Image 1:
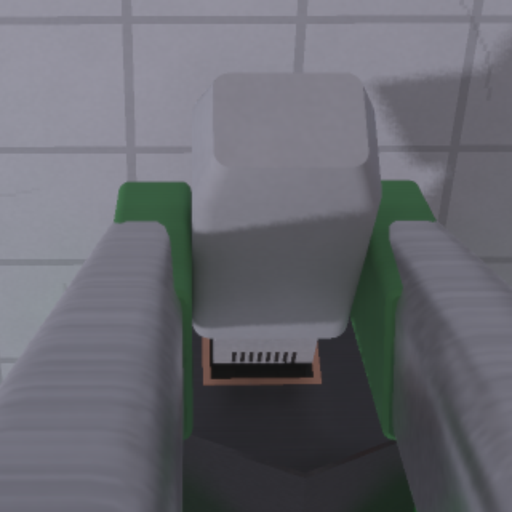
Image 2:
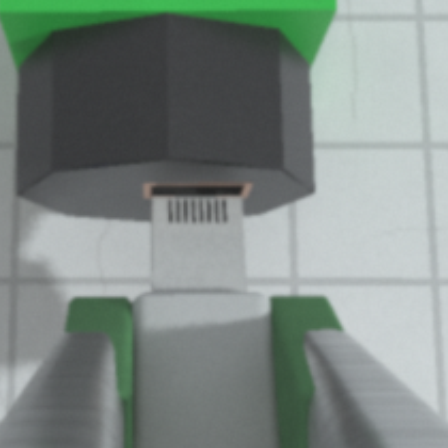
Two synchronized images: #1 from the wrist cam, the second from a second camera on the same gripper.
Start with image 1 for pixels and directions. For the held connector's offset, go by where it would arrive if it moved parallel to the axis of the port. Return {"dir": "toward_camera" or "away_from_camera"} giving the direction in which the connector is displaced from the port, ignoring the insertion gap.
{"dir": "away_from_camera"}
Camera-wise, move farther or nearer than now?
Nearer
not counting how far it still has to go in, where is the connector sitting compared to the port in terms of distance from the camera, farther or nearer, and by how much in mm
farther, 0.7 mm
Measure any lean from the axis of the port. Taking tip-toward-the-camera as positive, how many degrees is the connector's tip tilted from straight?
-20 degrees
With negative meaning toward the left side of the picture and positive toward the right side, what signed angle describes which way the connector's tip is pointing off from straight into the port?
-2°
